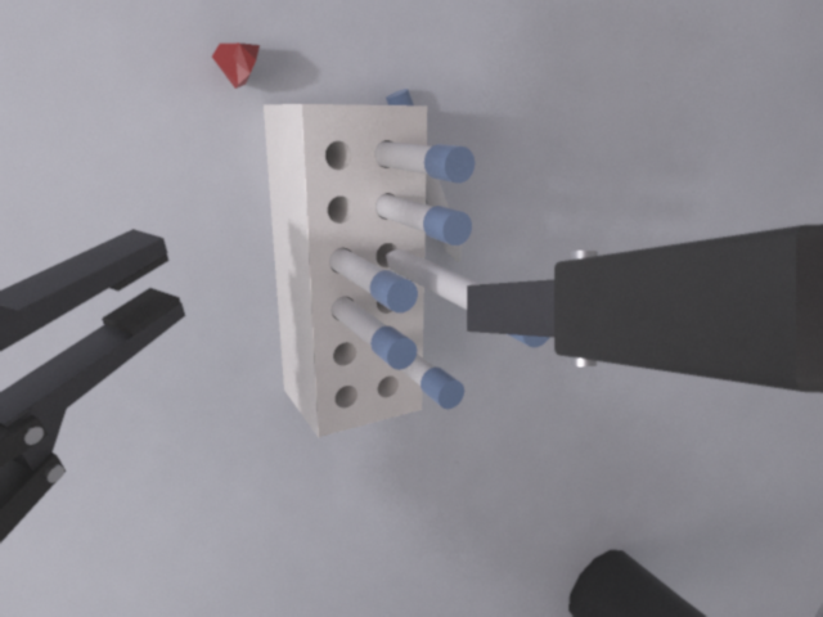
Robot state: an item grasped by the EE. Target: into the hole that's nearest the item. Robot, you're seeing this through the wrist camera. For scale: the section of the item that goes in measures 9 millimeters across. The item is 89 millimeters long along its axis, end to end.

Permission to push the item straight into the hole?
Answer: Yes. It's lined up and straight, so push it straight in.
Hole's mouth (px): (387, 255)
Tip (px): (388, 256)
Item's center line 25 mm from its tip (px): (419, 271)
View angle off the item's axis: 29°
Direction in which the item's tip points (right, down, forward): [-0.48, -0.29, 0.83]
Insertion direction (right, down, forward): [-0.48, -0.29, 0.83]
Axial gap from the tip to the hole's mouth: 1.2 mm
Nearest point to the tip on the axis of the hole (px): (388, 255)
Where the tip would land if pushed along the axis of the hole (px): (387, 255)
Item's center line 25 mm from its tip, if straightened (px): (420, 271)
